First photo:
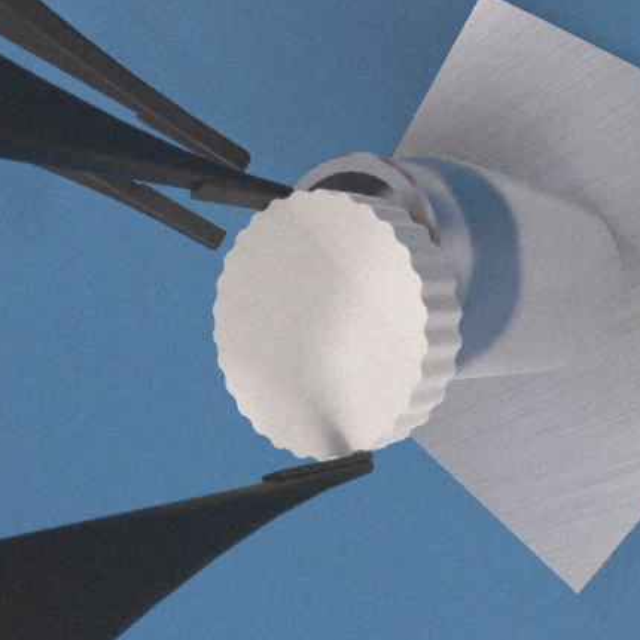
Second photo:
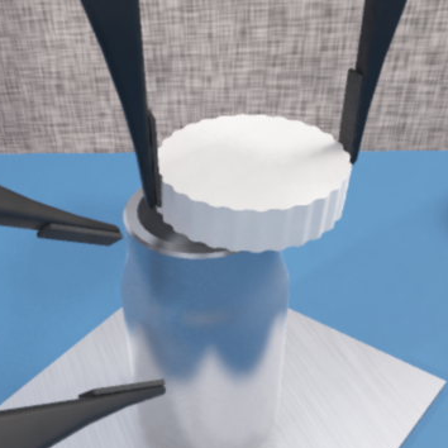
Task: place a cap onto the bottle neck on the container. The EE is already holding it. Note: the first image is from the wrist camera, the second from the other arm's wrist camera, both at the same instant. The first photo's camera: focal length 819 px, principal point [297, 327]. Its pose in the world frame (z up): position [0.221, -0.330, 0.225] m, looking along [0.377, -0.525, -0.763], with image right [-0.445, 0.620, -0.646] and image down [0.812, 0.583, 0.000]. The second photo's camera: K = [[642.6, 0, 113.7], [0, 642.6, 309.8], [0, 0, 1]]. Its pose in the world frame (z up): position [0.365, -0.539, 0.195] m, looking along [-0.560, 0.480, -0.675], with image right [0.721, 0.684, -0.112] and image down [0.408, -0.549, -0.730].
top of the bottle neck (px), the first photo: [343, 261]
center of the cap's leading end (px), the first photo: [347, 323]
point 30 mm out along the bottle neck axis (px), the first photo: [239, 251]
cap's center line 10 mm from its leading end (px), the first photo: [316, 325]
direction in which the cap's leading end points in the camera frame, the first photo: [0.63, -0.05, 0.78]
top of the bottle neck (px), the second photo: [201, 206]
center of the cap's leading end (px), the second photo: [247, 197]
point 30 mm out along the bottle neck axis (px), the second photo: [199, 106]
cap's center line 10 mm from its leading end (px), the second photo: [249, 165]
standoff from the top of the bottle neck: 1.5 mm
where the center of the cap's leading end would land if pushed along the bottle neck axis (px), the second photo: [246, 201]
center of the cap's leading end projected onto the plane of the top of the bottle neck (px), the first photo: [351, 323]
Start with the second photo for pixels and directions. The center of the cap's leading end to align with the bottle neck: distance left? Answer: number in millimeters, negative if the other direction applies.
12.6
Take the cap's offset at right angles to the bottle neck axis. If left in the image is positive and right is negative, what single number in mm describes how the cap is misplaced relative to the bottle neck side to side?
-12.6 mm
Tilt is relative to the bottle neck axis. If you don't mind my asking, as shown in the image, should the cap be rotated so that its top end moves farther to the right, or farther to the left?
Its top end should move 3° farther to the left.
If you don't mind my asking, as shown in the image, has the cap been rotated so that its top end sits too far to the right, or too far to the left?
Its top end sits 3° too far to the right.
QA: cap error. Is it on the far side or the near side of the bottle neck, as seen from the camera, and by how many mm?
Far side, 2.0 mm
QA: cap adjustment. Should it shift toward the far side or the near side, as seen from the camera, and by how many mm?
Near side, 2.0 mm
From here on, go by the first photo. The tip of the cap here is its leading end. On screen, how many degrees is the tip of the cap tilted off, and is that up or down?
3°, up
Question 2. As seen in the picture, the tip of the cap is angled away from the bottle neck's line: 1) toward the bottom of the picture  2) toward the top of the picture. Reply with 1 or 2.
2
